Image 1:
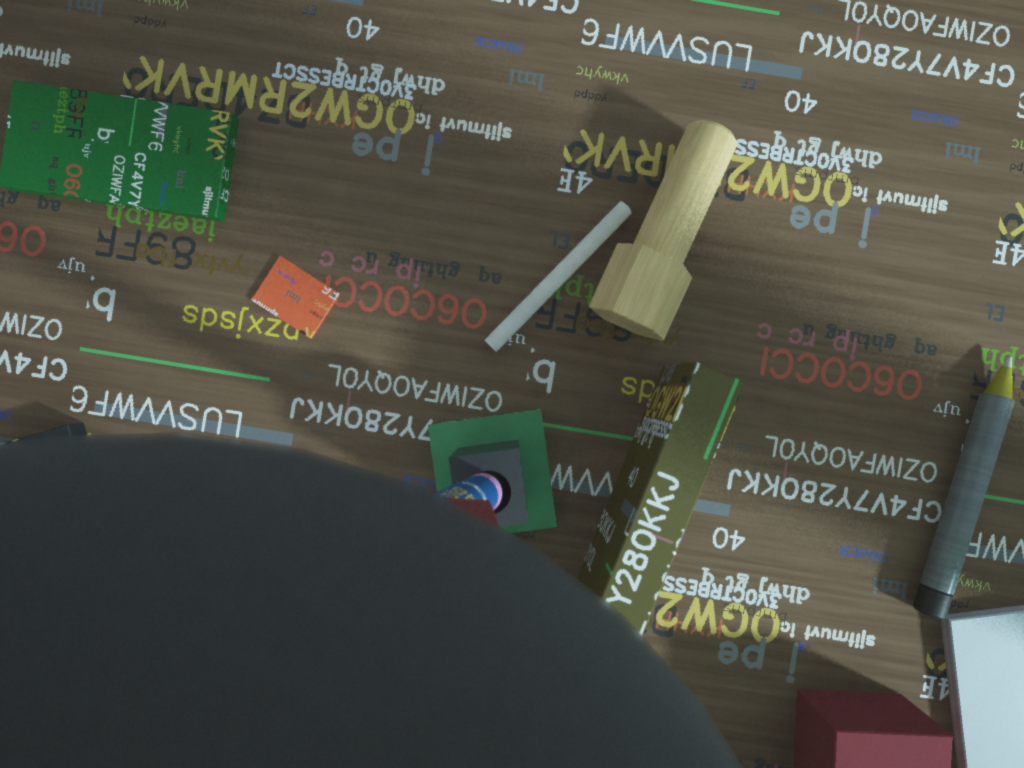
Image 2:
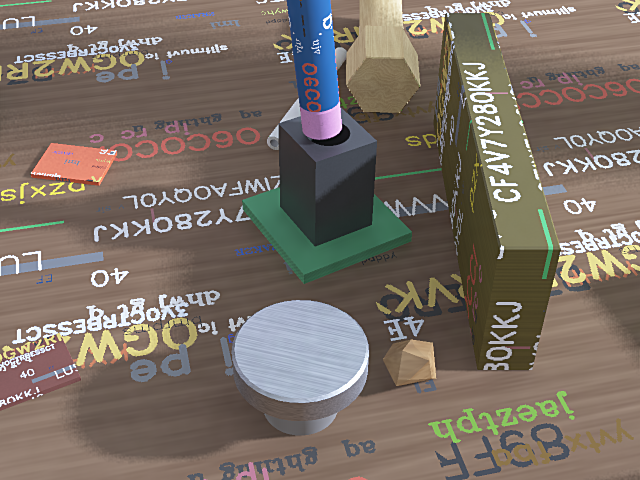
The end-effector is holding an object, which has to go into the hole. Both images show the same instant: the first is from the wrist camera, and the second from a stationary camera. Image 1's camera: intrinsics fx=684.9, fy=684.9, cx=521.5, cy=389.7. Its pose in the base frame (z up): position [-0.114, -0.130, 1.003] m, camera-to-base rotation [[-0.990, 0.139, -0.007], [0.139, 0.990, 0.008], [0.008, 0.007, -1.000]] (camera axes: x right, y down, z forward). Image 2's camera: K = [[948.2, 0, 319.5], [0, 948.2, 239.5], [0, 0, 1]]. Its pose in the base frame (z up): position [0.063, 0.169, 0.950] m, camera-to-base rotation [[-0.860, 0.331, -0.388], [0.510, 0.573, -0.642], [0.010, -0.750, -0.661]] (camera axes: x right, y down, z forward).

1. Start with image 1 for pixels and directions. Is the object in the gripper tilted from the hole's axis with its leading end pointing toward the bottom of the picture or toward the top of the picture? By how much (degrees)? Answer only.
4 degrees down

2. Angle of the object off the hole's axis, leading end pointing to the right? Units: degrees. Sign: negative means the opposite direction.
+5

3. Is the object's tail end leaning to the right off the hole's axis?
no
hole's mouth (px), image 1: [489, 492]
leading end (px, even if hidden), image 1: [482, 492]
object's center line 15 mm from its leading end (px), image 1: [476, 496]
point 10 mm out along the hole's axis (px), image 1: [487, 496]
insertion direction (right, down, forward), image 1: [-0.01, -0.01, 1.00]
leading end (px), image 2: [322, 130]
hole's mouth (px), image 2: [328, 133]
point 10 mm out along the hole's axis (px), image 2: [328, 111]
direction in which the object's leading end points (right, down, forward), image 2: [0.09, 0.76, 0.64]
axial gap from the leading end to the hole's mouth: 2 mm
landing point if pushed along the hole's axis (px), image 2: [322, 134]
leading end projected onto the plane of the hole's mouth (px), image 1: [482, 492]
